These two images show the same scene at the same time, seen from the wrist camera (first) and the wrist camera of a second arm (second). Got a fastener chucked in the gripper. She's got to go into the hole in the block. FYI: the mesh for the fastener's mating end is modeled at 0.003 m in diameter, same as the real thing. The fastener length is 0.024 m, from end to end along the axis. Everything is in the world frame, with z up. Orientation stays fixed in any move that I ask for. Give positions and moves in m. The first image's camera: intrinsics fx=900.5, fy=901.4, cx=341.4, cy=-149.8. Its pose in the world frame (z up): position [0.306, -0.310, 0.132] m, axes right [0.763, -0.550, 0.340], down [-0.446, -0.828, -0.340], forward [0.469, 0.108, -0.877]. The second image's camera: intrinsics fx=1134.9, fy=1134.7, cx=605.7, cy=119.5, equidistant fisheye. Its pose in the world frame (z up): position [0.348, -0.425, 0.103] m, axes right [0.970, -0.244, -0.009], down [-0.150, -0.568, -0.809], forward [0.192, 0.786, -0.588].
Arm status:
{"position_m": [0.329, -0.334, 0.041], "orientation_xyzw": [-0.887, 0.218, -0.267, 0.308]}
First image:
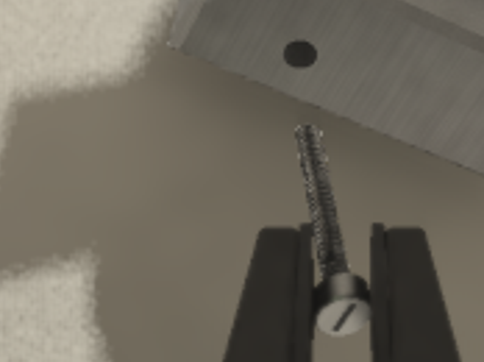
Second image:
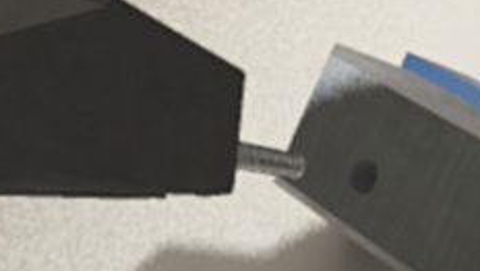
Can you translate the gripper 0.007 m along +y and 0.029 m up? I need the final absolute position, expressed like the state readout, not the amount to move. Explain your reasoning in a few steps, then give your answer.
Now at [0.329, -0.334, 0.041]
Move by [0.000, 0.007, 0.029]
x: 0.329 + 0.000 = 0.329
y: -0.334 + 0.007 = -0.327
z: 0.041 + 0.029 = 0.070
So: [0.329, -0.327, 0.070]
